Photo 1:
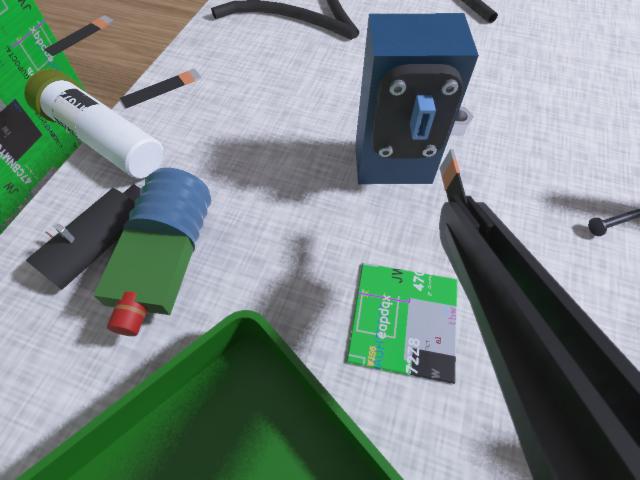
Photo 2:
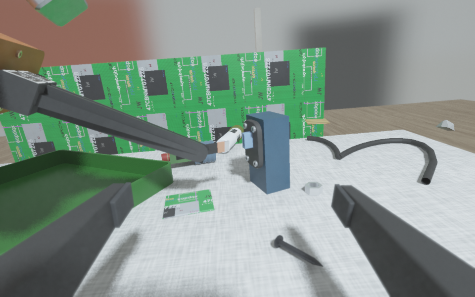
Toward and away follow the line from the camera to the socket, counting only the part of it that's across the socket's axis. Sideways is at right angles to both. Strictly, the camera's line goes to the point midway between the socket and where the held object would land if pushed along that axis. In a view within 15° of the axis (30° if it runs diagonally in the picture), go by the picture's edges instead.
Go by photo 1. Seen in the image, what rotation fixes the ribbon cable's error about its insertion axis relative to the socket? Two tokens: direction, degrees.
anticlockwise 8.8
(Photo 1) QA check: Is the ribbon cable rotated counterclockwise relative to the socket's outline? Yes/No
No
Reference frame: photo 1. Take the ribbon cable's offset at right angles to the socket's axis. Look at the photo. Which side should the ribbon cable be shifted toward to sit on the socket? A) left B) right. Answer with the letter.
A
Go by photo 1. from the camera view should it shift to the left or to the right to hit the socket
to the left
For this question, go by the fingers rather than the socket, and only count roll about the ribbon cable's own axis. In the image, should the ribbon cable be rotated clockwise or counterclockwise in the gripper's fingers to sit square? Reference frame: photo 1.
counterclockwise
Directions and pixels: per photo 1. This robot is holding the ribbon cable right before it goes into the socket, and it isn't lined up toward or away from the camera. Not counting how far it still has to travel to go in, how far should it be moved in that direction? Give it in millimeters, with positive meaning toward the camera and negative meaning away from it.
+2.1 mm
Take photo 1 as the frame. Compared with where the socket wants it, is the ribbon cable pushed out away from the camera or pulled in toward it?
Pushed out
